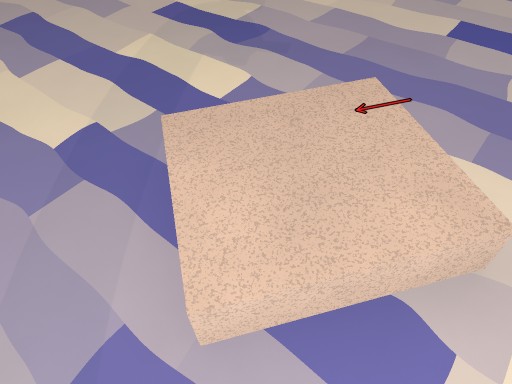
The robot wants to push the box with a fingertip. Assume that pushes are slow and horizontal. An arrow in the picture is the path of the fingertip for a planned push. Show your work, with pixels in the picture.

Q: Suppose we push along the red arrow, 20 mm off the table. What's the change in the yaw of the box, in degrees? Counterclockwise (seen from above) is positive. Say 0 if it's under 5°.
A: Center of mass: (305, 184)
Path: (410, 99) to (356, 109)
Looking along the push, its line passes 57 mm right of the center of mass.
Pushing on the right turns it counterclockwise.
Answer: 9
